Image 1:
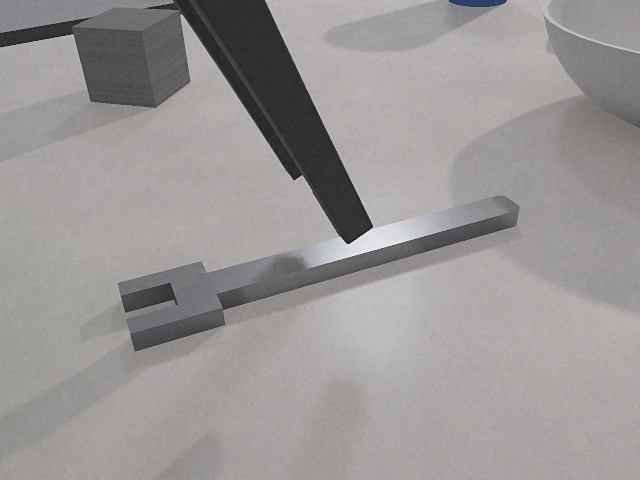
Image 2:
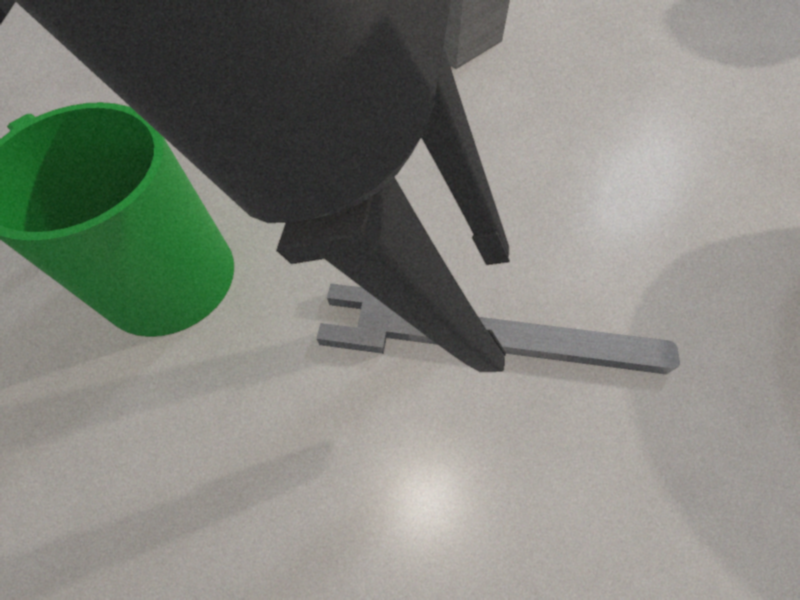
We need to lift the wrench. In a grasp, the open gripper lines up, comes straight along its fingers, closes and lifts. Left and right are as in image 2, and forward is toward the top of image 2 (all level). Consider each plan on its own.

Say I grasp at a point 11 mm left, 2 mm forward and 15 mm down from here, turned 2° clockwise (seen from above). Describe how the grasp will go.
The fingers miss it, and close on air.

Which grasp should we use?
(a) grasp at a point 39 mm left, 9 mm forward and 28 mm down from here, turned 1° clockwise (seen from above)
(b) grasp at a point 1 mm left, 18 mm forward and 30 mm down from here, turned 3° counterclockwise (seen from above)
(a)

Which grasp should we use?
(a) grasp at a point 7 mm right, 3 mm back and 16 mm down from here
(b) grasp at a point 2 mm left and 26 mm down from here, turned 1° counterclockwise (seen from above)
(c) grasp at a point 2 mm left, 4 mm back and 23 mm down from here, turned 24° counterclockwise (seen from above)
(b)
